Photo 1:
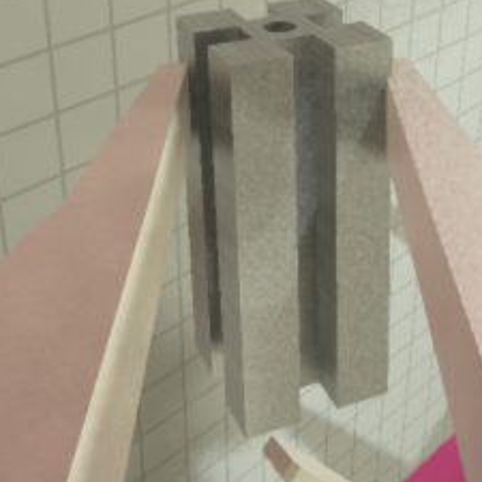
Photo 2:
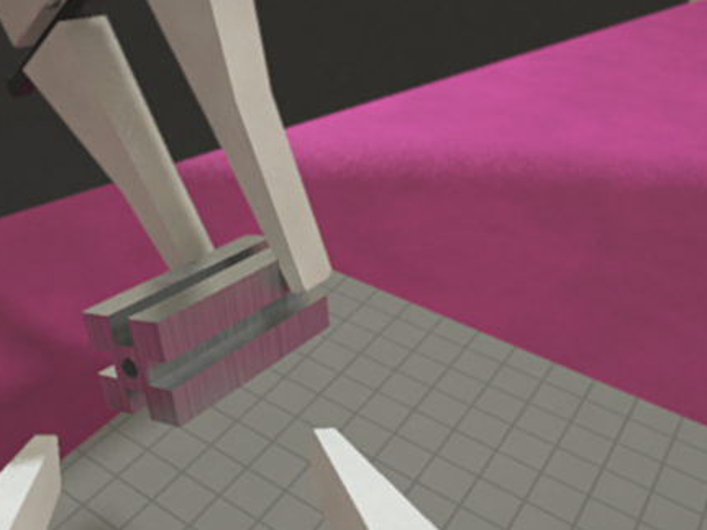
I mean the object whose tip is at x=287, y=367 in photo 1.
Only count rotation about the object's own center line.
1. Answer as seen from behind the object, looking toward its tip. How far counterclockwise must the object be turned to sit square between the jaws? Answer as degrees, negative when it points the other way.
-23
